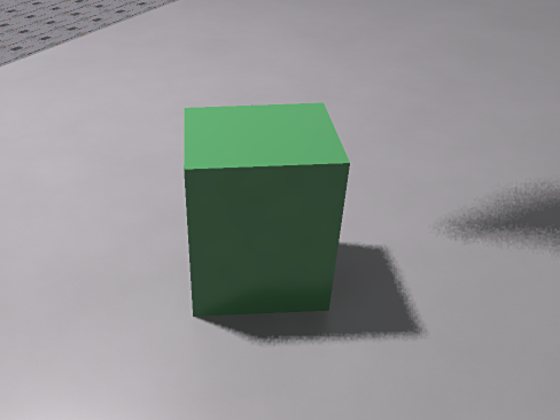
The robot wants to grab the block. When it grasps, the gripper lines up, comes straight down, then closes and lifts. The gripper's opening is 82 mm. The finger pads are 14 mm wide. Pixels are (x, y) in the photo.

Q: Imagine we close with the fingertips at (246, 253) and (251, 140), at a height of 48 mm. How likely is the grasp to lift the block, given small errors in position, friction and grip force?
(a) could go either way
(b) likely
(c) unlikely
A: b
